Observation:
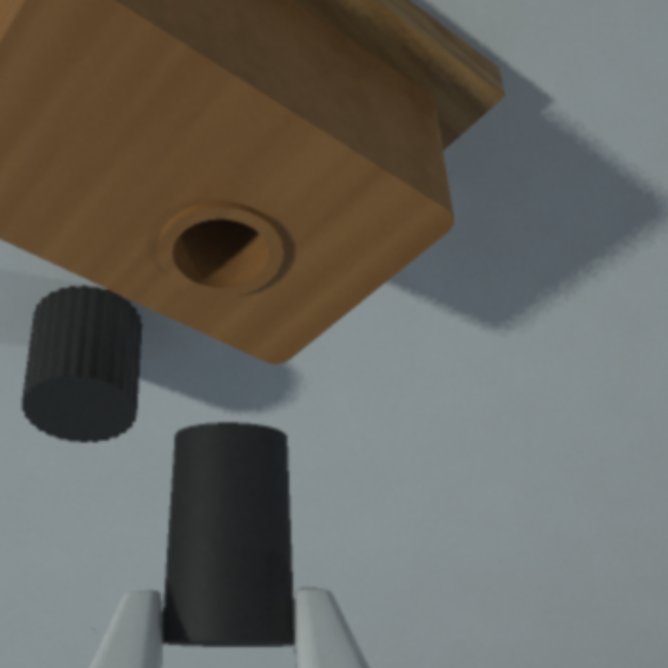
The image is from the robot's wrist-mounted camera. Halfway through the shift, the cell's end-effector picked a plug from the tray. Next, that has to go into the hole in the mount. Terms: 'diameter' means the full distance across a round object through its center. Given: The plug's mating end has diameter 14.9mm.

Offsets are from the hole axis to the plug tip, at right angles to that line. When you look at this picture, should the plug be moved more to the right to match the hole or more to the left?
left
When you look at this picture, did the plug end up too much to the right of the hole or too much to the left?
right
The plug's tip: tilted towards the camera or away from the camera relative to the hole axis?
towards
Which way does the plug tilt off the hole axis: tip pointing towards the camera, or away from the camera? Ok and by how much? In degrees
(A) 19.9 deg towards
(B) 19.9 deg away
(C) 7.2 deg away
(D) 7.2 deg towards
A
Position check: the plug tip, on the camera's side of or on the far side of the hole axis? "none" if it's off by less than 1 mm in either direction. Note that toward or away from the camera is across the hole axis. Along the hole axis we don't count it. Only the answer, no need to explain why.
camera's side
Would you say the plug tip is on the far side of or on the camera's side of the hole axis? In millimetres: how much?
camera's side, 16 mm
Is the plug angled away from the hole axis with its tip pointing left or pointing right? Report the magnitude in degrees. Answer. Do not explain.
right, 0.7 deg
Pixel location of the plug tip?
(231, 436)
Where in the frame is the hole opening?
(220, 254)
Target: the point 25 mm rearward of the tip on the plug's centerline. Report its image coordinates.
(228, 642)
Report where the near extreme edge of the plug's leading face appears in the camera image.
(231, 422)
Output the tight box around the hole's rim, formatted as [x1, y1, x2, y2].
[172, 218, 268, 287]
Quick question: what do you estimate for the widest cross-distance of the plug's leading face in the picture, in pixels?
113 px
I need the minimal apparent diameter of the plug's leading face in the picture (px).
28 px
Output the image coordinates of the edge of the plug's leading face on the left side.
(174, 436)
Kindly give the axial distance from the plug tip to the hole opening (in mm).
46 mm
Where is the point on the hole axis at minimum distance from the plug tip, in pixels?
(219, 501)
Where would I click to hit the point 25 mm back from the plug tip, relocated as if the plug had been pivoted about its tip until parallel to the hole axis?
(231, 625)
